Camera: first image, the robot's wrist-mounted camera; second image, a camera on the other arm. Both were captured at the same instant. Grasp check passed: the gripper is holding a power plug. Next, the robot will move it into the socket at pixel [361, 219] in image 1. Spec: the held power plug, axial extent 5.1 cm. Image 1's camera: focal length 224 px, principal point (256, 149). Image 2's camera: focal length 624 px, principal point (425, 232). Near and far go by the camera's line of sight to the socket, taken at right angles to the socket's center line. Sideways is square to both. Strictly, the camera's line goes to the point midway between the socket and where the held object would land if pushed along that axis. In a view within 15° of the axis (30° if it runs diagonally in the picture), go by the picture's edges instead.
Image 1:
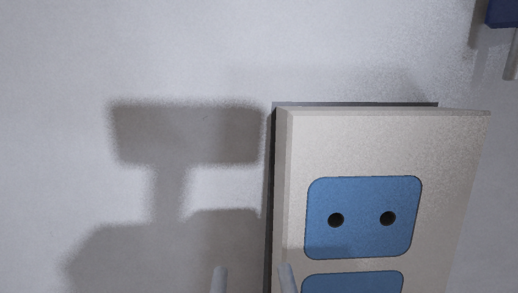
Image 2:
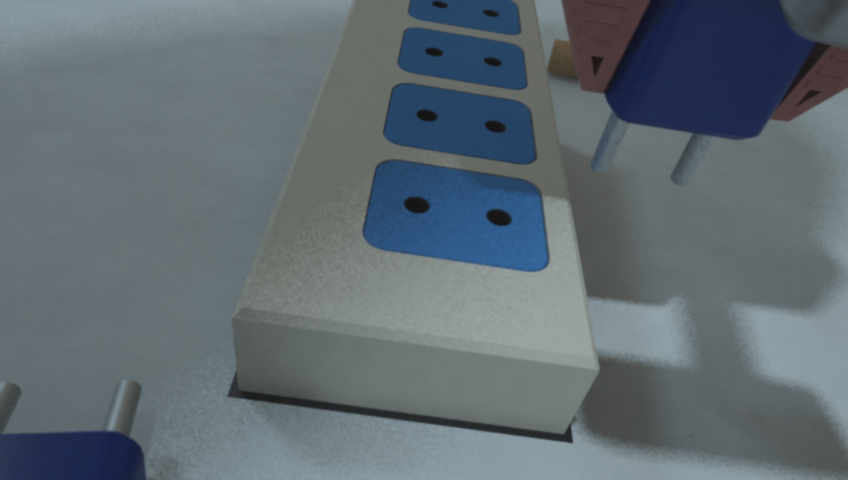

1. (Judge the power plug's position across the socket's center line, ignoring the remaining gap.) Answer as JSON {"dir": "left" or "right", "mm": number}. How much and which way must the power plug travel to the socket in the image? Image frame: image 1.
{"dir": "right", "mm": 39.0}
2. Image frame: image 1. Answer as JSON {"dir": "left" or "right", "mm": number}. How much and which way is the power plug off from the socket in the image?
{"dir": "left", "mm": 39.0}
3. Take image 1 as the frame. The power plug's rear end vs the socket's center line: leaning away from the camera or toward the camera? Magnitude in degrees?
Toward, 1 deg
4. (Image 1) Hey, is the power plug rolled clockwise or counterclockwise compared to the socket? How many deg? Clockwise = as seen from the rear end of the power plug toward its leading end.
Counterclockwise, 1 deg
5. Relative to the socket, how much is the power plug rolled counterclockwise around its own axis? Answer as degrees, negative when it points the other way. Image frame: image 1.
1
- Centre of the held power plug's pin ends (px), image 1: (252, 268)
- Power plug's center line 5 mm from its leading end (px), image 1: (253, 282)
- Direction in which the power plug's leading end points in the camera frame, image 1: [-0.05, -0.24, 0.97]
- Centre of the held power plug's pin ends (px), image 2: (638, 175)
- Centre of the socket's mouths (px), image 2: (458, 211)
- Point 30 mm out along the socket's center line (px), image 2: (485, 95)
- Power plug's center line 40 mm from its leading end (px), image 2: (721, 4)
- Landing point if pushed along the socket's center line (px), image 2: (620, 214)
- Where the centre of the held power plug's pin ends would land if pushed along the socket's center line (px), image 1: (250, 243)
